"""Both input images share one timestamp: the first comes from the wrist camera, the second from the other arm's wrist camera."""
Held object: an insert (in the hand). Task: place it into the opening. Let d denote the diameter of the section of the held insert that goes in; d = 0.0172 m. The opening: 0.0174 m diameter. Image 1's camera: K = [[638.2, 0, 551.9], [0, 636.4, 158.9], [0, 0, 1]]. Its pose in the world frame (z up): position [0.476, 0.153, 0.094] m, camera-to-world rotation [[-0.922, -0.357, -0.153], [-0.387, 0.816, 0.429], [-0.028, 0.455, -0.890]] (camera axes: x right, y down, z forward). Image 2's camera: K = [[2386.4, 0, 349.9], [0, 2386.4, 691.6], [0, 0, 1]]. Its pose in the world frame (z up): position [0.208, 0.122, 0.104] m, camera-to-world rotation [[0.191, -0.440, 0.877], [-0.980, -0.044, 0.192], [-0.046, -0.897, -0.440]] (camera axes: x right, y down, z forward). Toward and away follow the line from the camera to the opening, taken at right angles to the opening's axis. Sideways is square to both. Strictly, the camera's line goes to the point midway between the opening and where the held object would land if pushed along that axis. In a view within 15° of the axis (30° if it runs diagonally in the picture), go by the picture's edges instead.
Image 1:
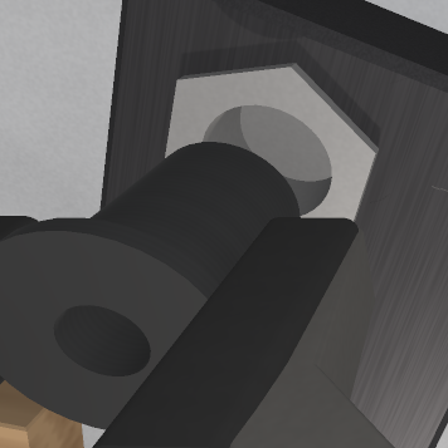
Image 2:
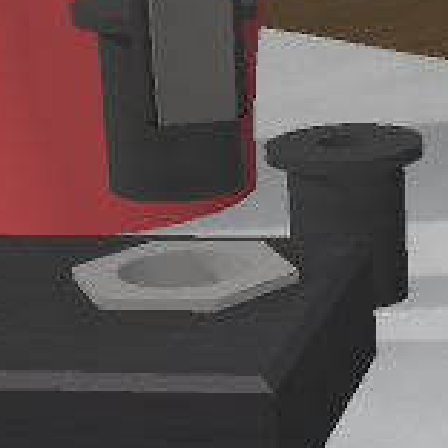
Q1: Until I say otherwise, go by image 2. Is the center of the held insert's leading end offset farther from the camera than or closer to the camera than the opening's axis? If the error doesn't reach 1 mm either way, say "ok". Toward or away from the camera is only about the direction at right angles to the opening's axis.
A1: ok
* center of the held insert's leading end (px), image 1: (227, 206)
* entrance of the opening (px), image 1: (267, 164)
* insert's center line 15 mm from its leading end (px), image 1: (155, 284)
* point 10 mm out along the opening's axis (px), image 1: (231, 202)
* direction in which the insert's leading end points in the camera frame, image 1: [0.02, -0.45, 0.89]
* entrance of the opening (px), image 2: (183, 268)
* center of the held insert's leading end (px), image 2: (177, 185)
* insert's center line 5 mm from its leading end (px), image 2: (174, 145)
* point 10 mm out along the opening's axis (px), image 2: (177, 191)
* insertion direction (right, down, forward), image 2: [0.05, 0.90, 0.44]
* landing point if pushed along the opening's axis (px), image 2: (183, 268)
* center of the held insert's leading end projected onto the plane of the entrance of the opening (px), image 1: (266, 164)
